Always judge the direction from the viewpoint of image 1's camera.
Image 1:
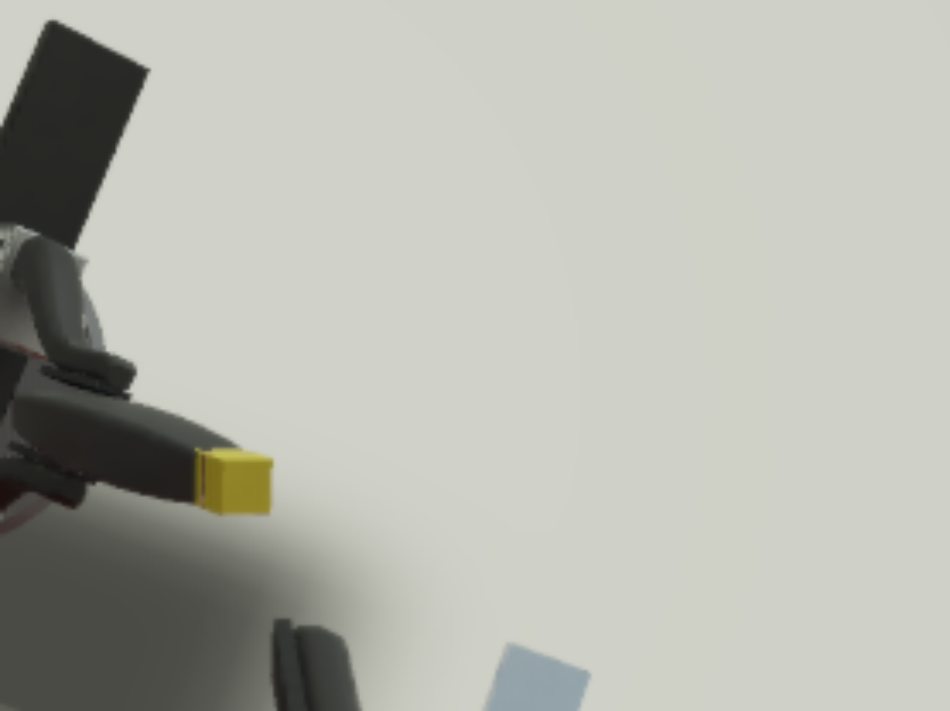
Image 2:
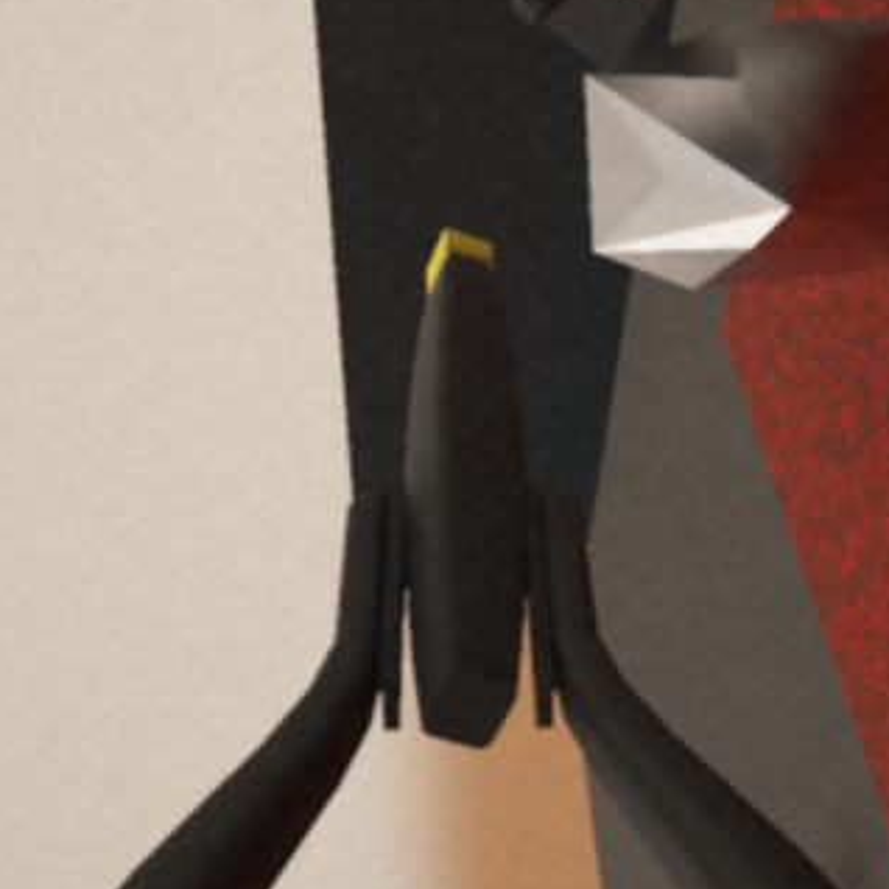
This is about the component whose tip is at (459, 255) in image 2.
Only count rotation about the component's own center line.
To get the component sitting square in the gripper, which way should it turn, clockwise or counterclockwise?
Clockwise
